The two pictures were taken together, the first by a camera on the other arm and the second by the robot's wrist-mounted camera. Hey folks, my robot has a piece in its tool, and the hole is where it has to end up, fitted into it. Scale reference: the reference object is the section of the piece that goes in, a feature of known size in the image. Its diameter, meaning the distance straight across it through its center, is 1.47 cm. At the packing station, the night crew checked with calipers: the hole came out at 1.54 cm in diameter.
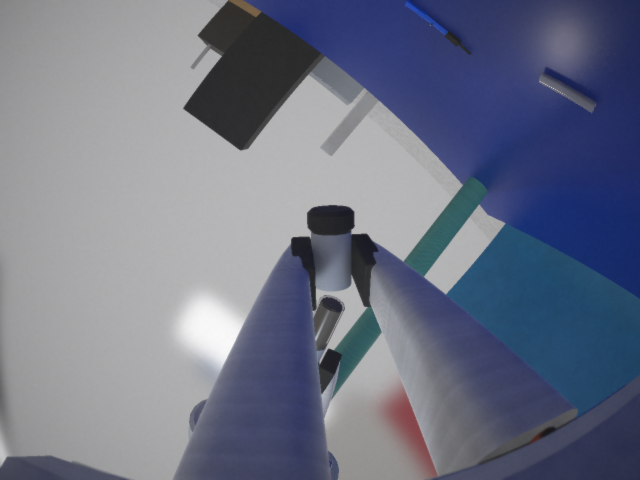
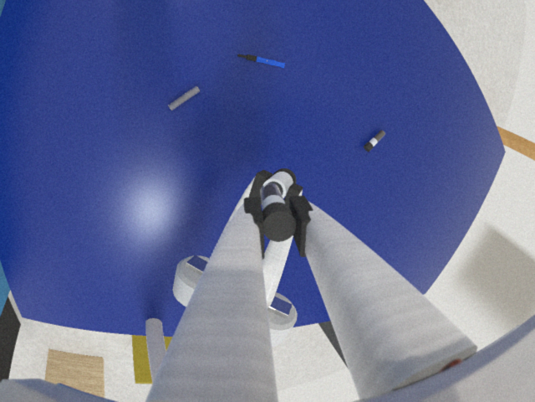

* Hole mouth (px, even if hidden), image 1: [332, 283]
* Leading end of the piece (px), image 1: [332, 302]
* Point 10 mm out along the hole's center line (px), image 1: [332, 300]
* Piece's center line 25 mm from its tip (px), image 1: [317, 336]
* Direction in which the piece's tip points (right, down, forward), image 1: [0.33, -0.88, -0.34]
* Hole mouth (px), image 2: [273, 190]
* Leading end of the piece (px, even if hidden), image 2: [269, 191]
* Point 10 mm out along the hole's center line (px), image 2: [270, 194]
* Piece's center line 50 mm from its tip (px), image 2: [277, 219]
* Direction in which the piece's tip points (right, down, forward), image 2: [-0.08, -0.34, 0.94]
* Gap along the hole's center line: 12 mm
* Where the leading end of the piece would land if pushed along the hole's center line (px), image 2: [274, 187]
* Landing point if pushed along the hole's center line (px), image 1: [332, 281]

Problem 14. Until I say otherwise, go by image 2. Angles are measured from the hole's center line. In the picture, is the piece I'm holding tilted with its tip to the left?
Yes

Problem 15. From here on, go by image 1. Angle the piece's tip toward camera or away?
away

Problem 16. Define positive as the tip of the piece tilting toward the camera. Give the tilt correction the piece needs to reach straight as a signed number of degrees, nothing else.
-4.8

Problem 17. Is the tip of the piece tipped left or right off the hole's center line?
Right

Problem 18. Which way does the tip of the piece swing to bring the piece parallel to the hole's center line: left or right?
Left
